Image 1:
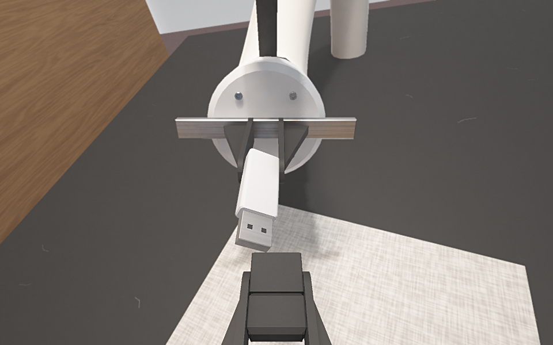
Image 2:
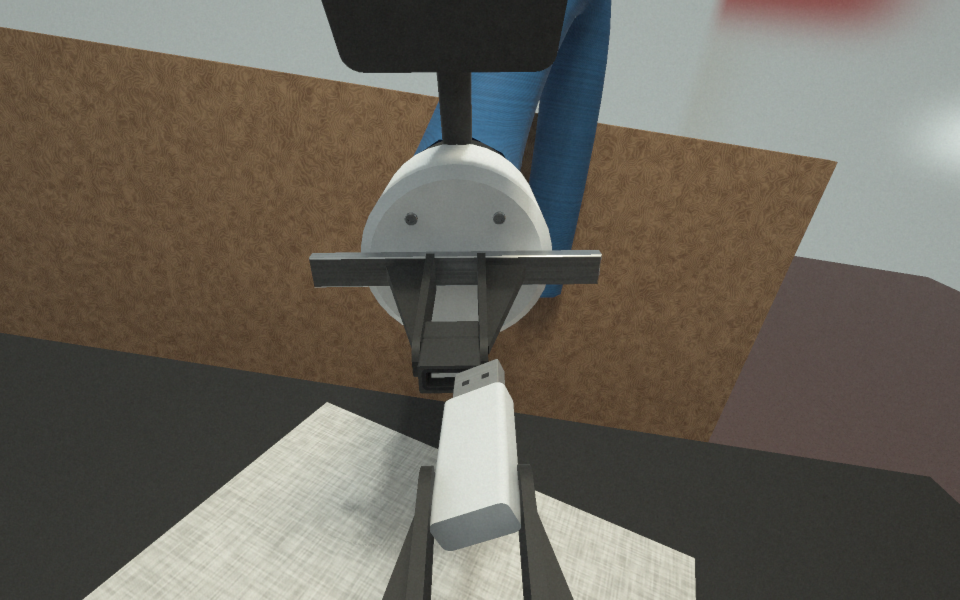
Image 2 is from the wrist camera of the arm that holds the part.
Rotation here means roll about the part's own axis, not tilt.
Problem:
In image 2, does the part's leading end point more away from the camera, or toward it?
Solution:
Away
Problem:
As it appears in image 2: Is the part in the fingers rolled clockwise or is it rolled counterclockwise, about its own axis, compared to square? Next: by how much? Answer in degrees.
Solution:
Counterclockwise, 25°
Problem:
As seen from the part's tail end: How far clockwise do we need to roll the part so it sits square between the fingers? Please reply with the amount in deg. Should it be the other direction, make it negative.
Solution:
25
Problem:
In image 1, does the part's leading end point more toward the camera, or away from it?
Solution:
Toward
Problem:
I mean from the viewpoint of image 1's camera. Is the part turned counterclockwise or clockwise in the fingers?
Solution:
Clockwise
